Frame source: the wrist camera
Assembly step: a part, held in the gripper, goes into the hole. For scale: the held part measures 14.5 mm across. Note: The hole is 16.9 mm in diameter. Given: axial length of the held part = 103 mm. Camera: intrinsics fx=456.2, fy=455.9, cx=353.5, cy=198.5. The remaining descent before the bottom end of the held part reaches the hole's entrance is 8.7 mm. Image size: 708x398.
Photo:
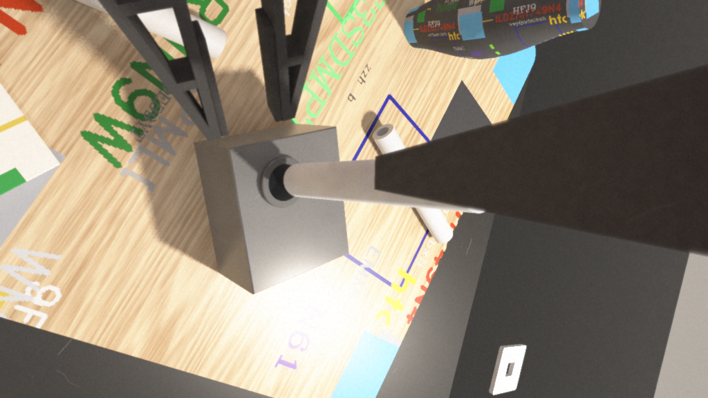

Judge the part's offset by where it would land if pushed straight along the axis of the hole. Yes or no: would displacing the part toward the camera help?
Yes
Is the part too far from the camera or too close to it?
Too far from the camera, by 1.0 mm.
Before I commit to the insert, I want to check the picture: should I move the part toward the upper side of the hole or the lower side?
Move it toward the lower side in the picture.
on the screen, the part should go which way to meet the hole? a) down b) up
a
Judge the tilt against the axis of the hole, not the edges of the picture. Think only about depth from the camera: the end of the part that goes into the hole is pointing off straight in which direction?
Away from the camera
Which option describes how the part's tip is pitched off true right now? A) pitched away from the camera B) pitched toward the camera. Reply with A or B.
A
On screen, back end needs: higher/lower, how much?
Lower, 5°
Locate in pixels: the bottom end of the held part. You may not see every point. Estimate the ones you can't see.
[299, 180]
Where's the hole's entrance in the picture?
[284, 182]
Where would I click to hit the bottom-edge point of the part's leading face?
[295, 196]
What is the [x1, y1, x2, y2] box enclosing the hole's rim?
[268, 163, 300, 201]
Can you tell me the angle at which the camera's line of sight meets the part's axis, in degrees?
25°
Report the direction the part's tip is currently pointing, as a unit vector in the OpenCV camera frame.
[-0.53, -0.04, 0.85]
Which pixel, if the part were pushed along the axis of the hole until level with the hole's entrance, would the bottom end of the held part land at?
[288, 177]
